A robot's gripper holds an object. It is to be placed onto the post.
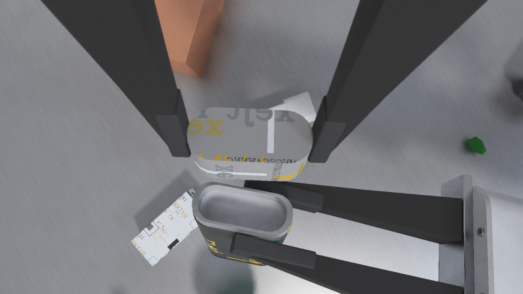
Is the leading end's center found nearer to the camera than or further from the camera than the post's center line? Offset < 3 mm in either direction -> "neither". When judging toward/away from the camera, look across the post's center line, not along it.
further
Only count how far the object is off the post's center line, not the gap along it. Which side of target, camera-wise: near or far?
Far.
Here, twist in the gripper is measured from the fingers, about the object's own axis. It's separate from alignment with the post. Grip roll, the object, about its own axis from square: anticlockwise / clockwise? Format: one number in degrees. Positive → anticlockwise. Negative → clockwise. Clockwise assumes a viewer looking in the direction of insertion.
0
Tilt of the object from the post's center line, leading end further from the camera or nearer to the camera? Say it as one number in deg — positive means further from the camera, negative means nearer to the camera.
0
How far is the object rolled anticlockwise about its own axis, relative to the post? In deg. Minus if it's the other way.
9
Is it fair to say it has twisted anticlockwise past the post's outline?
Yes
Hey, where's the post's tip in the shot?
(242,207)
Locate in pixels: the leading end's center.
(249,155)
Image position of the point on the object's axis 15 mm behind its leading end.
(250,143)
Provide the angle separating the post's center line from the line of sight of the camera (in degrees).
14
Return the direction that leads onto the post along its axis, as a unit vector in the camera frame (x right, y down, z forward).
[-0.04, 0.39, 0.92]
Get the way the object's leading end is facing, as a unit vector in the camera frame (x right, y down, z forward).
[-0.04, 0.39, 0.92]
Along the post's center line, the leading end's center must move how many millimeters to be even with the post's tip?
Can't tell exactly when looking along the axis: probably 3 to 25 mm. A side view would help.
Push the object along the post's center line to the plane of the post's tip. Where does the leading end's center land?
(249,162)
